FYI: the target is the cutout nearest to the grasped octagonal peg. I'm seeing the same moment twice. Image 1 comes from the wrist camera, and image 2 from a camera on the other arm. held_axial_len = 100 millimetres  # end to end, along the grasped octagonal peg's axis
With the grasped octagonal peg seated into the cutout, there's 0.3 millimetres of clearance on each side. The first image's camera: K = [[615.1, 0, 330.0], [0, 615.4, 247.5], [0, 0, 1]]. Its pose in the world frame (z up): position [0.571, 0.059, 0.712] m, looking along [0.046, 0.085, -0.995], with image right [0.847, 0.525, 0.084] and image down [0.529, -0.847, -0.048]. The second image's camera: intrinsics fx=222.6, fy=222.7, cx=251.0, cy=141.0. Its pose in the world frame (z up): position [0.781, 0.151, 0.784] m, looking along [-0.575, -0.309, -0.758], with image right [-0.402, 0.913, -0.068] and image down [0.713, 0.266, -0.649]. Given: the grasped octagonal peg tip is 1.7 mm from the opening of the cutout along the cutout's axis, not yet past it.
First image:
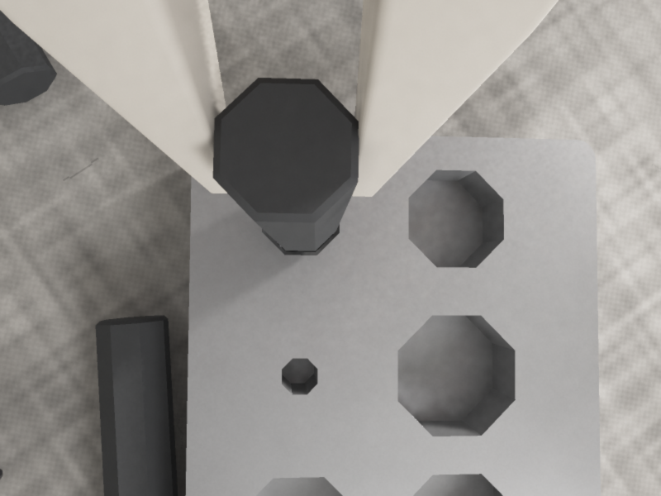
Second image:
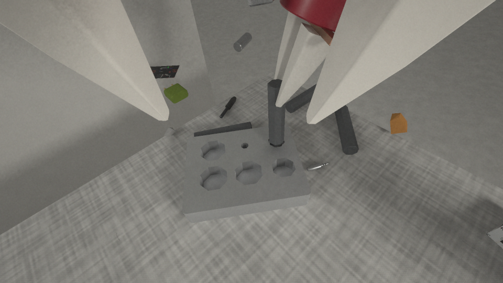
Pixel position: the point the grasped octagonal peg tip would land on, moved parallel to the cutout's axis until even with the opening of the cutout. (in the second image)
(276, 140)
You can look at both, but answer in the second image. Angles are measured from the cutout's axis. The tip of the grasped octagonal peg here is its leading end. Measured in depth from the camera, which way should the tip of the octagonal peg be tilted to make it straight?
Away from the camera
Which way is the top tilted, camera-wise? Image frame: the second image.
Away from the camera.
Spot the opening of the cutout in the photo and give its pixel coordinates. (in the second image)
(276, 140)
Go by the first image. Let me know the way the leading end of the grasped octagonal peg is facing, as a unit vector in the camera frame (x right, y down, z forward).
[-0.02, 0.05, 1.00]
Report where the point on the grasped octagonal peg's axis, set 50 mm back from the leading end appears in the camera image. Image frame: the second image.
(276, 115)
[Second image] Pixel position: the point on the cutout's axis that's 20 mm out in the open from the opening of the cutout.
(276, 132)
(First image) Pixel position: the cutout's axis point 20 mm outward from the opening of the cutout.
(303, 209)
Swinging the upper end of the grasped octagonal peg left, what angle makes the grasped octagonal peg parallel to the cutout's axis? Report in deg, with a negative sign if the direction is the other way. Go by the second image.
-0.8
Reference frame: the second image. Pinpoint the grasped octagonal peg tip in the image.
(276, 140)
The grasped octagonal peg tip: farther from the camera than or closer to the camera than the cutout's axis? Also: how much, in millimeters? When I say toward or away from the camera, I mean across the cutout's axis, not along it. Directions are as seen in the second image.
0.0 mm
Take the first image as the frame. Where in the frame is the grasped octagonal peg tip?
(301, 215)
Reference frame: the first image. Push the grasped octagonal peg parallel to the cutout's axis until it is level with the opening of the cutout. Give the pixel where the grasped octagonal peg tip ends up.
(301, 216)
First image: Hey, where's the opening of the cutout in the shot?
(301, 216)
